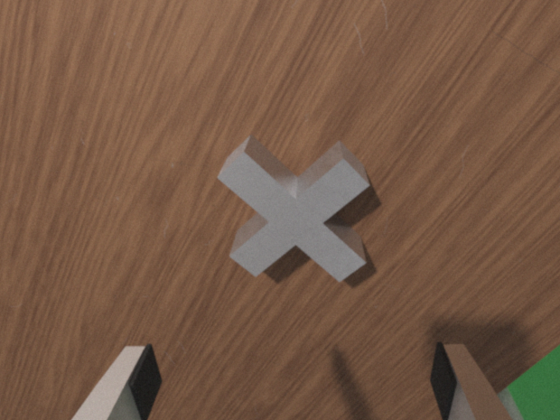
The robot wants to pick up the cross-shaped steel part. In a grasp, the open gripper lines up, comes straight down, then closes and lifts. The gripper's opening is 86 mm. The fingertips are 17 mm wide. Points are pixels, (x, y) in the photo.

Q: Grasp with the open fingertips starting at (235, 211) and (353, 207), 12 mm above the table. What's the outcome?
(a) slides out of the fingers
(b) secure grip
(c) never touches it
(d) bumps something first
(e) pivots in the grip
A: b
